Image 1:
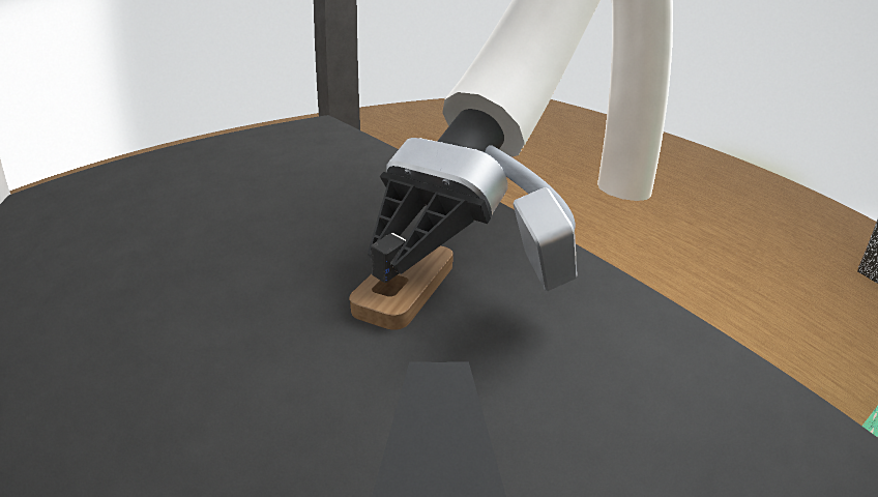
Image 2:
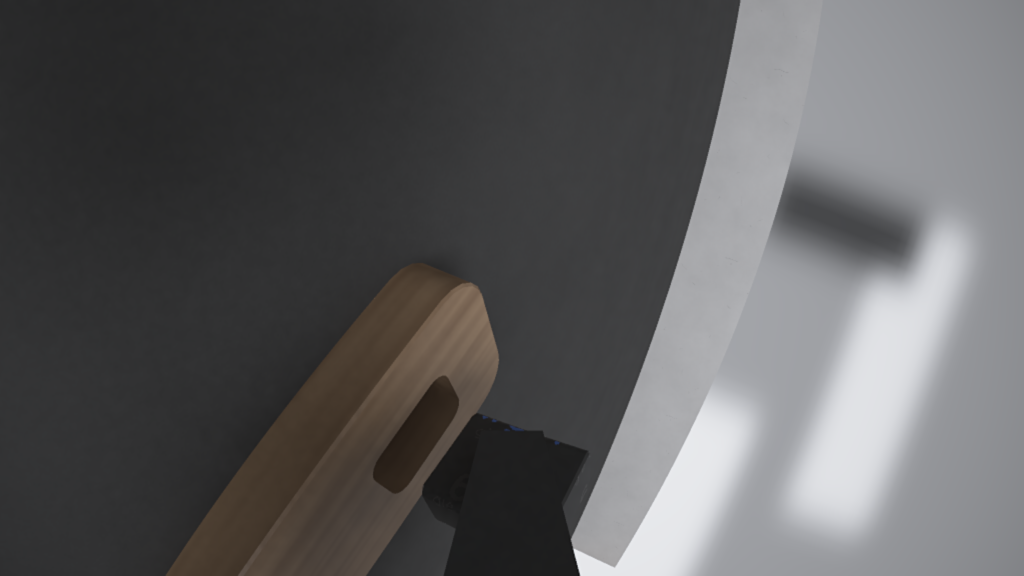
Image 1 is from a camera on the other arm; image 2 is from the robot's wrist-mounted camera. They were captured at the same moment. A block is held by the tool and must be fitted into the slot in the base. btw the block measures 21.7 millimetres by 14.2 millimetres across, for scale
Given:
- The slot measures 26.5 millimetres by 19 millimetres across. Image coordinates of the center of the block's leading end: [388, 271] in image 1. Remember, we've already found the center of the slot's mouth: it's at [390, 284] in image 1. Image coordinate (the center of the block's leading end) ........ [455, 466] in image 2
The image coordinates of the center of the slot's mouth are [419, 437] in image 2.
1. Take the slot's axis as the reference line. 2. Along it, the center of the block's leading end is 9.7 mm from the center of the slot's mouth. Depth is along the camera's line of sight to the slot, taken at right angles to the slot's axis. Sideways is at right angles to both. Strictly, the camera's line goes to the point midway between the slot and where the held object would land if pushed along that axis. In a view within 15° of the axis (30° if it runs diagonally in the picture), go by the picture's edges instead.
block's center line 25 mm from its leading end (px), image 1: [388, 243]
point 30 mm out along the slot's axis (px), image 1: [388, 247]
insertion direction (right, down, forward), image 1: [-0.01, 0.87, 0.49]
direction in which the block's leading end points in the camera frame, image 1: [-0.08, 0.80, 0.60]
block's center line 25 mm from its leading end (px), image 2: [568, 510]
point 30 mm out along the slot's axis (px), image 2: [544, 506]
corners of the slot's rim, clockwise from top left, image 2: [443, 367], [462, 405], [399, 497], [366, 475]
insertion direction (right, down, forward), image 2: [-0.86, -0.34, 0.39]
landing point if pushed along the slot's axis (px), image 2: [418, 443]
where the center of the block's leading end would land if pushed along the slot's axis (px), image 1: [389, 283]

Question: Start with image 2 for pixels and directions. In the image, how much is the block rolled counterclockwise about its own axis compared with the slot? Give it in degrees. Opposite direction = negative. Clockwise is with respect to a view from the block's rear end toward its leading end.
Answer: -13

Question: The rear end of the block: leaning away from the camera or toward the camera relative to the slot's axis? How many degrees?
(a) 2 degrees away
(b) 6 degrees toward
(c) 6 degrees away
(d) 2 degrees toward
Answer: b

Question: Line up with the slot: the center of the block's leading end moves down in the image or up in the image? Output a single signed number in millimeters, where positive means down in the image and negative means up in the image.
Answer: -1

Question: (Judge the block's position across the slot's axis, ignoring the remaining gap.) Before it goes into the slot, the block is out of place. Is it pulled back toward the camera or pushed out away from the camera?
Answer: Pushed out

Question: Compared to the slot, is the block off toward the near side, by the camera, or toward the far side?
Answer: Toward the far side, 1 mm.

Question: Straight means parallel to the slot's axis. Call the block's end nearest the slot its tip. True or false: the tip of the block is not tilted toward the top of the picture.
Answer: True

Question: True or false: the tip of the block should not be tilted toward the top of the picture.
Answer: False

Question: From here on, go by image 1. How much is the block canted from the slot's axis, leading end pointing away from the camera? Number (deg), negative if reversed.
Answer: 8

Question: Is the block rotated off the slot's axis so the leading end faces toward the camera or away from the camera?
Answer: away
